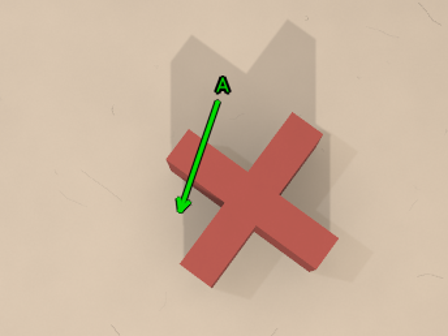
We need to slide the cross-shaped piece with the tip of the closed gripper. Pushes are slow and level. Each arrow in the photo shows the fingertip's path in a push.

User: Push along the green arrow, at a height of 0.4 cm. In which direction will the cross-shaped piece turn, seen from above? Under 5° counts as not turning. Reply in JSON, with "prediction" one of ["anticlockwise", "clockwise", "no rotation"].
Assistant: {"prediction": "anticlockwise"}

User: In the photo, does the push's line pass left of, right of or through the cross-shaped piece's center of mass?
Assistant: Left of it

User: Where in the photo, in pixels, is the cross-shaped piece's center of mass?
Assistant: [250, 203]

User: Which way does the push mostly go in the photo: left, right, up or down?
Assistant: down
